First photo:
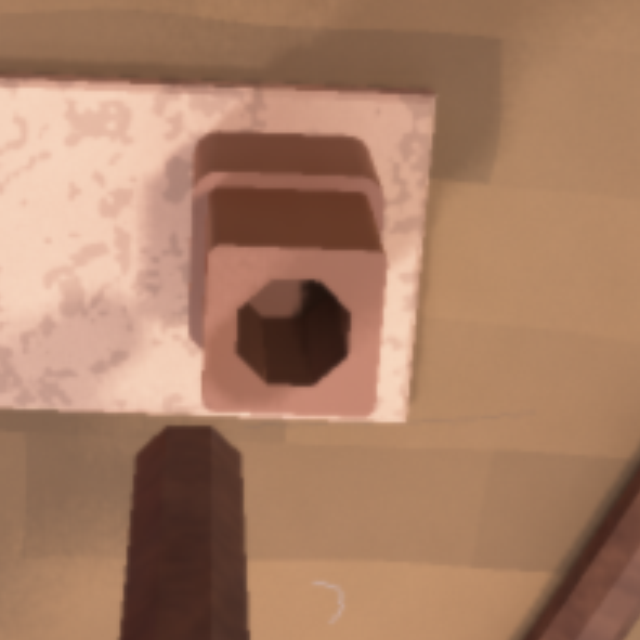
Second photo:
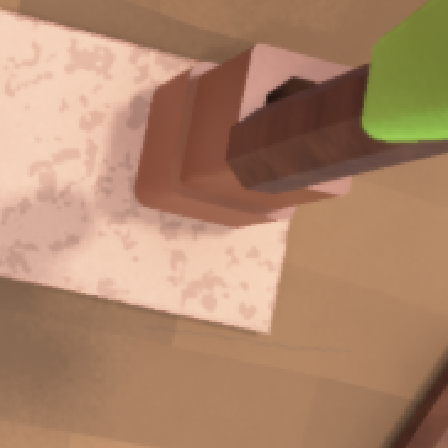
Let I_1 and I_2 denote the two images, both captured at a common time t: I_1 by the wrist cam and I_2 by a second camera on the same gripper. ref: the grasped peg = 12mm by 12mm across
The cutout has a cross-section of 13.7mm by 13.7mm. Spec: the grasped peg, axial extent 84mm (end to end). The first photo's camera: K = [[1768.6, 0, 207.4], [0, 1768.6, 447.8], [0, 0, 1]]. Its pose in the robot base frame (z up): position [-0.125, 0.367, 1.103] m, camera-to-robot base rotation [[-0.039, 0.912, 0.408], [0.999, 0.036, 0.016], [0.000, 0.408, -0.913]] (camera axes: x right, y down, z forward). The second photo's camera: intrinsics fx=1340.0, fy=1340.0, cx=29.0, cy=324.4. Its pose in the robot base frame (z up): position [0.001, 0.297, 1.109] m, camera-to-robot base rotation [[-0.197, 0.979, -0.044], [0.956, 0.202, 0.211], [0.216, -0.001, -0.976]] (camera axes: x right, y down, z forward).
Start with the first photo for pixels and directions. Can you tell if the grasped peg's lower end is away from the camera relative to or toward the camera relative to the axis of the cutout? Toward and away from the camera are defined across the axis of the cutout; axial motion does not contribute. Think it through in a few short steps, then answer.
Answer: The first photo: tip at (188, 473), cutout at (293, 333)
The second photo: tip at (265, 152), cutout at (301, 120)
Let g be the gap along the axis, d the offset away from the first photo's camera, and s the offset to the right in the first photo
s ≈ -13.0 mm
In the first photo it looks 14.3 mm out along the axis: 0.35 g + 0.93 d + 0.08 s = 14.3
In the second photo it looks -6.5 mm out along the axis: 0.43 g - 0.41 d + 0.81 s = -6.5
Solving: g = 18.5 mm, d = 9.5 mm
So: Away
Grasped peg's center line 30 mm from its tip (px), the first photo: (185, 602)
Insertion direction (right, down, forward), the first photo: [0.00, -0.41, 0.91]
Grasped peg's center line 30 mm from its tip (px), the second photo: (356, 122)
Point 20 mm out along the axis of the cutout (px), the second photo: (356, 100)
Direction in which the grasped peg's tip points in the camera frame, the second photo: [-0.22, 0.00, 0.98]
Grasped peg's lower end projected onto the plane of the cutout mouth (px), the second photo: (221, 166)
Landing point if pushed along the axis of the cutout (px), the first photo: (190, 410)

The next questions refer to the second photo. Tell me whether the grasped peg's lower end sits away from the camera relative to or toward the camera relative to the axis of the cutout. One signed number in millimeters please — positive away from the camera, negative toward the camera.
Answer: -15.9

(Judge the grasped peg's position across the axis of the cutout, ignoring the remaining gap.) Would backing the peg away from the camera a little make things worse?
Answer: No
